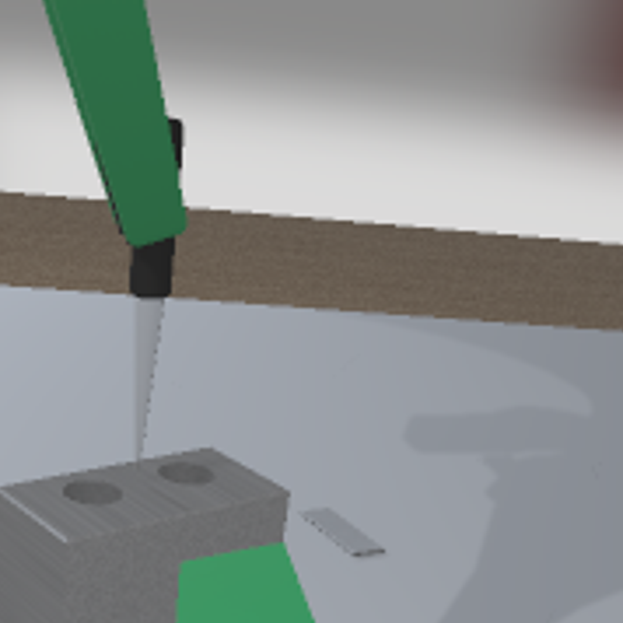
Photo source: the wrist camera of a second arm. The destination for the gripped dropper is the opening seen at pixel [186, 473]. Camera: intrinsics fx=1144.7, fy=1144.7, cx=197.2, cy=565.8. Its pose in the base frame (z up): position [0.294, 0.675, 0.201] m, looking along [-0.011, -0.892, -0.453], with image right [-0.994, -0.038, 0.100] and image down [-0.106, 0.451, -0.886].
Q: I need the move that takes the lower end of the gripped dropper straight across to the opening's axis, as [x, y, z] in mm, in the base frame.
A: [-11.4, -8.5, 0.0]
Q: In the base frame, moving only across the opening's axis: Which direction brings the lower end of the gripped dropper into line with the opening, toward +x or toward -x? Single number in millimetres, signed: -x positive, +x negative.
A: 11.4
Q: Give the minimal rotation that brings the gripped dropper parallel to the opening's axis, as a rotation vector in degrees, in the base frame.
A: [0, 0, 0]
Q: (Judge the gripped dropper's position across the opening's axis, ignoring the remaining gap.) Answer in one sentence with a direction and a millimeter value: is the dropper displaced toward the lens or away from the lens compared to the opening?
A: It is displaced 8.2 mm toward the lens.
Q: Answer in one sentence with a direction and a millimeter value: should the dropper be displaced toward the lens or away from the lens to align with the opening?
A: It should be displaced 8.2 mm away from the lens.
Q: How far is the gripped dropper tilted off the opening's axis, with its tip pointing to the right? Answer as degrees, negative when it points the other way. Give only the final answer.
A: 0
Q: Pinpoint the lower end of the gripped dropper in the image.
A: (136, 469)
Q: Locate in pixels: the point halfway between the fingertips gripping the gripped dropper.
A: (152, 231)
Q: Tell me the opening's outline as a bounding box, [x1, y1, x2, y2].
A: [158, 462, 214, 485]
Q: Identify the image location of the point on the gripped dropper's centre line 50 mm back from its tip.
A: (153, 247)
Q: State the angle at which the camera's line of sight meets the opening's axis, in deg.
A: 68°
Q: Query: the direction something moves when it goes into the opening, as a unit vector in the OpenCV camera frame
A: [-0.10, 0.89, 0.45]
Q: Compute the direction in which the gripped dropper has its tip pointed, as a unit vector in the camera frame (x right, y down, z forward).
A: [-0.09, 0.89, 0.45]
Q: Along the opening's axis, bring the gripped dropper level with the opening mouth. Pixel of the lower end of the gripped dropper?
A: (135, 482)
